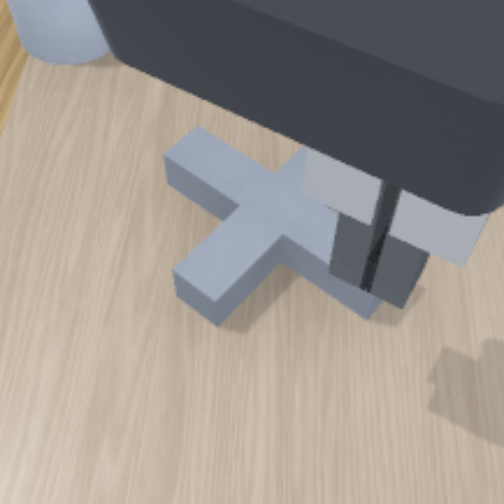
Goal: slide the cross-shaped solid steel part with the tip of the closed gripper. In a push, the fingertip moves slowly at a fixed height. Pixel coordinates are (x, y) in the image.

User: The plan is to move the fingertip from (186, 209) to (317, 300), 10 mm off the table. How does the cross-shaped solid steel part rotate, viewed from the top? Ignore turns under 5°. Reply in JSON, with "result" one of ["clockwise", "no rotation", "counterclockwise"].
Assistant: {"result": "counterclockwise"}
